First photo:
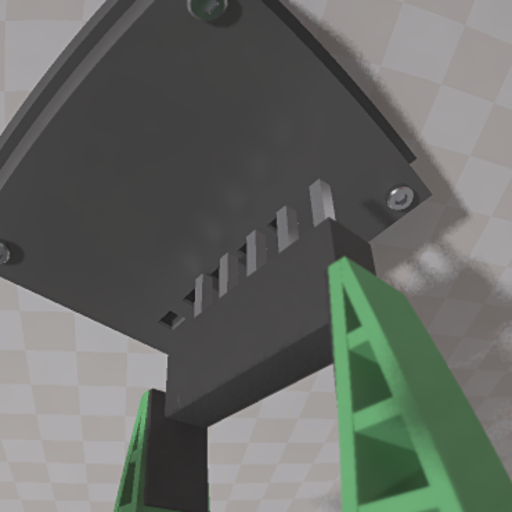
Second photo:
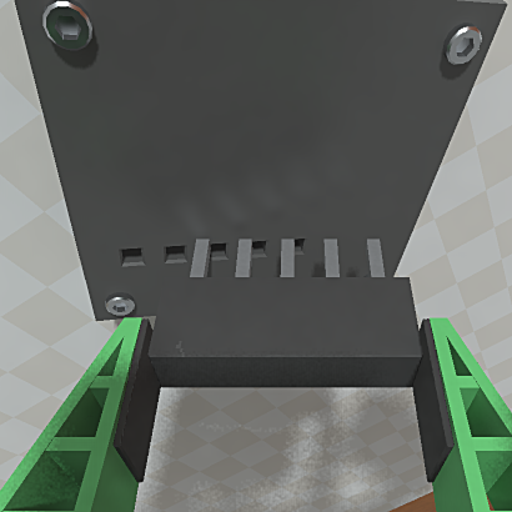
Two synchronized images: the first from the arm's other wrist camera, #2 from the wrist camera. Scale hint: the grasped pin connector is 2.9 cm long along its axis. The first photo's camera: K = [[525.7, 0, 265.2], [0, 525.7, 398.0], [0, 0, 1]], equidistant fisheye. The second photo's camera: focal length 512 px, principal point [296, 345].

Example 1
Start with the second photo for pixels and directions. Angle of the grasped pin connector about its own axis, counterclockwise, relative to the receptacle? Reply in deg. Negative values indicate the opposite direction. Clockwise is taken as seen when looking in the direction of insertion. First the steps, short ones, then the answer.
Across its leading end, its midline runs from [197, 243] to [378, 243]
Matched to the receptacle, that would run from [196, 233] to [376, 253]
So it's rolled about 9° counterclockwise
Answer: 9
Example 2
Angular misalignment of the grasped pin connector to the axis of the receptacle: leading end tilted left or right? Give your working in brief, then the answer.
Leading end at [288, 243]
20 mm back along its center line: [286, 325]
If it were straight, that would be at [316, 324]
The difference has a component of 28.7 px left
At about 5.98 px/mm, that's 28.7 / 5.98 = 4.8 mm
Its back end leans asin(4.8 / 20) = 14° that way, so its leading end points right
Answer: Right
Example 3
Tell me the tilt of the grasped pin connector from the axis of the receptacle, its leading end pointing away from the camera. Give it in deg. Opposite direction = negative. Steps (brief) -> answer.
If it were straight, the grasped pin connector would be seen about 45° from end-on
It's seen about 42° from end-on
Its back end leans 45 - 42 = 3° toward the camera, so its leading end points away from the camera
Answer: 3
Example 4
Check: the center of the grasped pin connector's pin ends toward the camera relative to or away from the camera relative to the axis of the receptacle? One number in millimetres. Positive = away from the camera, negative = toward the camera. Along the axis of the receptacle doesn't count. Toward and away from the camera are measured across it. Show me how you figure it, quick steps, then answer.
The second photo: leading end at [288, 243], receptacle at [217, 252]
The first photo: leading end at [256, 235], receptacle at [223, 274]
Let g be the gap along the axis, d the offset away from the second photo's camera, and s the offset to the right in the second photo
s ≈ 13.5 mm
In the second photo it looks 1.2 mm out along the axis: 0.69 g + 0.72 d - 0.07 s = 1.2
In the first photo it looks 7.3 mm across the axis (right is positive): 0.78 d + 0.62 s = 7.3
Solving: g = 4.5 mm, d = -1.4 mm
Answer: -1.4
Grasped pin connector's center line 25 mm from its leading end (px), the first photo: [259, 357]
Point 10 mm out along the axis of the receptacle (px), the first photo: [231, 309]
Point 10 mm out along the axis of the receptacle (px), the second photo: [226, 289]
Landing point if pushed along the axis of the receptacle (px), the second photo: [282, 228]
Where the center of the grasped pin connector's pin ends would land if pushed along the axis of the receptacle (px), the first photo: [251, 221]
